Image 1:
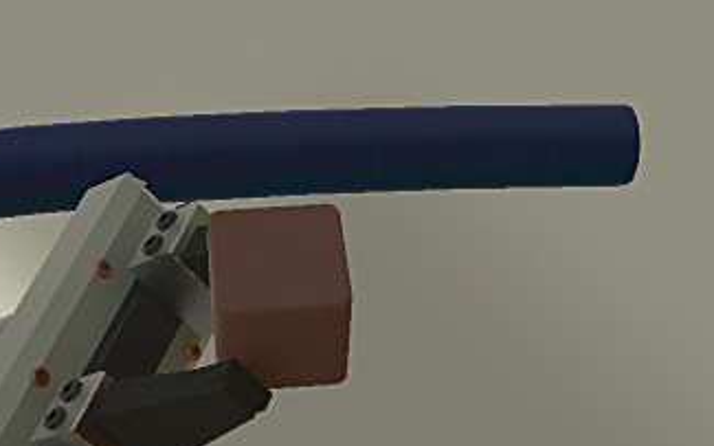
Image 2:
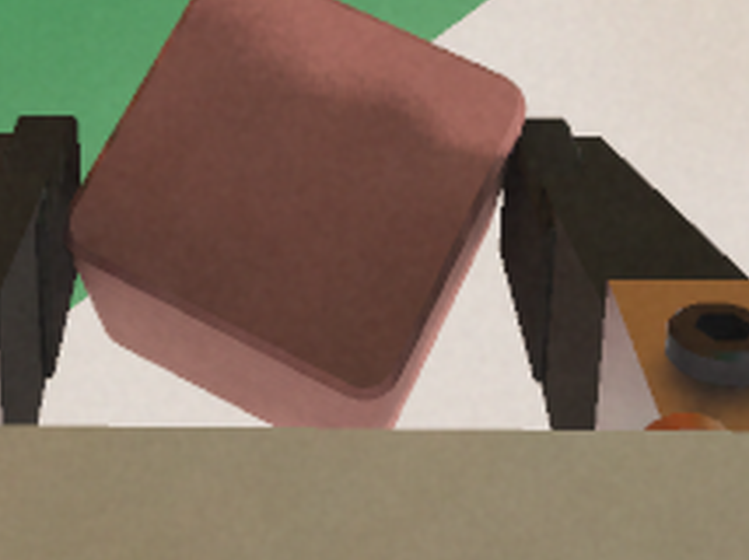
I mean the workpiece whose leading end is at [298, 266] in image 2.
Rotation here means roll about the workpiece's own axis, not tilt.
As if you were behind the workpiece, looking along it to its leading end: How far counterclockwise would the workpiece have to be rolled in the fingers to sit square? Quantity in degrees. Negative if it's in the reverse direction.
27
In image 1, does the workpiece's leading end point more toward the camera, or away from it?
toward
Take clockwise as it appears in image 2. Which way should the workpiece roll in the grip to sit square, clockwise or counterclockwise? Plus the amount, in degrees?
27 degrees counterclockwise
